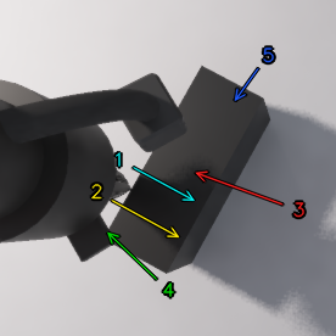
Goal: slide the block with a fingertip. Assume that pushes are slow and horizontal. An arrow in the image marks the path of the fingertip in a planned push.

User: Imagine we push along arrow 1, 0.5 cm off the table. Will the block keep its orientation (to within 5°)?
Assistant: No
